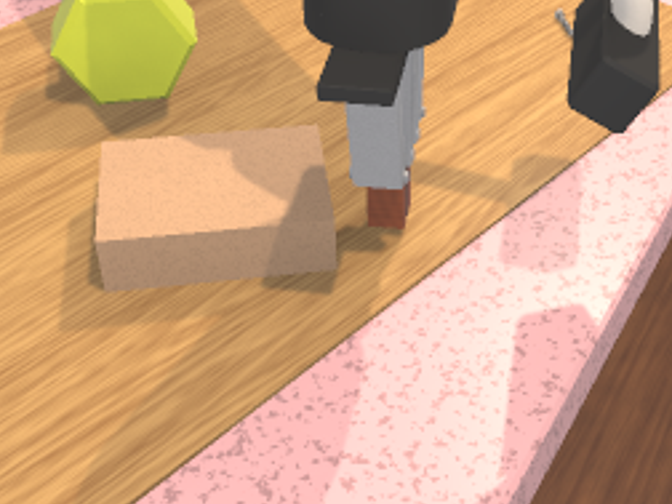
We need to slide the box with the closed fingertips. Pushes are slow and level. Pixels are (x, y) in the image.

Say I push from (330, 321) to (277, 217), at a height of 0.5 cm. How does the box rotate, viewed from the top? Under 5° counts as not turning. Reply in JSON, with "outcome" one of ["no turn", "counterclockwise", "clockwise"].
{"outcome": "counterclockwise"}
